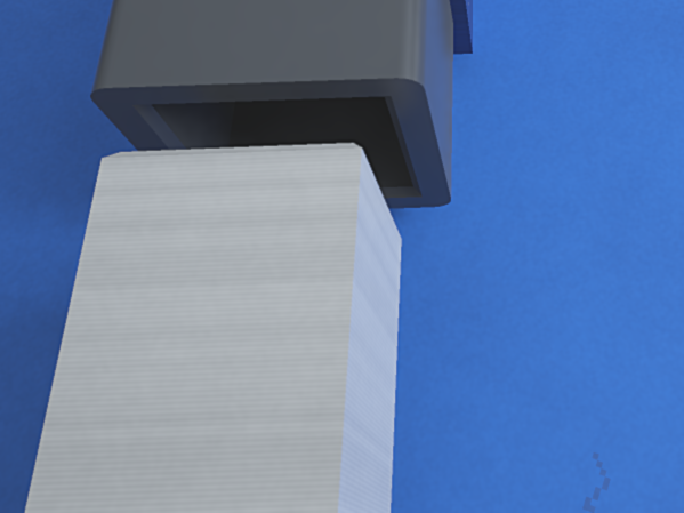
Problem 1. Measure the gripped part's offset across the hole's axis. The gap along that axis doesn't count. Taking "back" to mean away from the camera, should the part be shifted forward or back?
back
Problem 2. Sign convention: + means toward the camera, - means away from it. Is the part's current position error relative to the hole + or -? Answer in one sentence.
The error is +.
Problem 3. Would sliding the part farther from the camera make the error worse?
No
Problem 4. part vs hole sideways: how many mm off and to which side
2.1 mm, left
